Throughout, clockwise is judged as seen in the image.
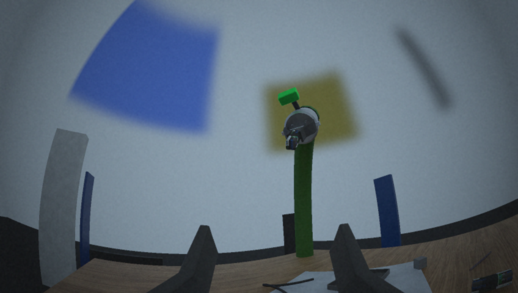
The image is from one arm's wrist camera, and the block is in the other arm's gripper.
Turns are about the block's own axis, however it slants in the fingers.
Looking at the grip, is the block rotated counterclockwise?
No
